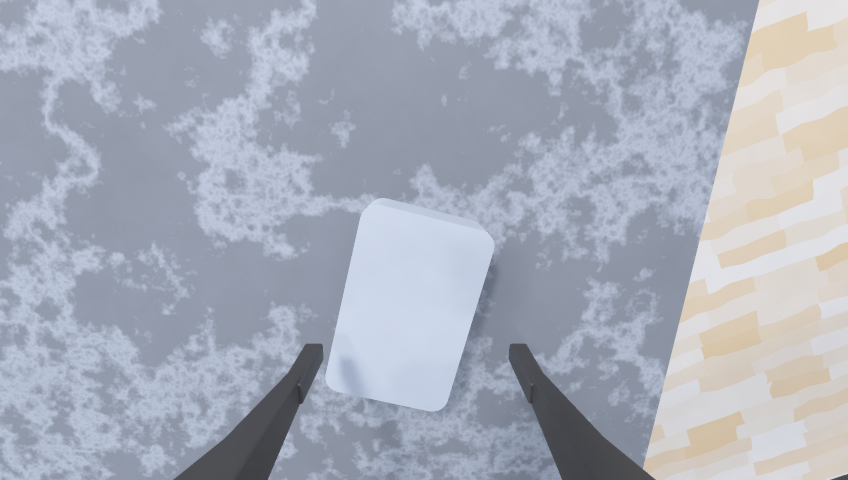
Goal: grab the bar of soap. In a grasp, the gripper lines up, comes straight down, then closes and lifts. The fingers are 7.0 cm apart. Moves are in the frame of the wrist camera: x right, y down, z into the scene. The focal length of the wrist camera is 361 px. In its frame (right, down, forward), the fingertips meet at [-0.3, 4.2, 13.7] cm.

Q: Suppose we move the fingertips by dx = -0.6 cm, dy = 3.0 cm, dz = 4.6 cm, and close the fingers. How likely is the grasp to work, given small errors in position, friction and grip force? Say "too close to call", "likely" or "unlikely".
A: unlikely

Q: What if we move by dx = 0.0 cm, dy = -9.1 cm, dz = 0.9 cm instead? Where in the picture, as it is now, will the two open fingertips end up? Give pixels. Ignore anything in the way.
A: [329, 117] and [503, 120]

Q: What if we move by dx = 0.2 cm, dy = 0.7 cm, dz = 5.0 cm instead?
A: [354, 335] and [490, 336]

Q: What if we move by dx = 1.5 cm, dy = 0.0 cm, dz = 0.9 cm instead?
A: [367, 344] and [541, 345]
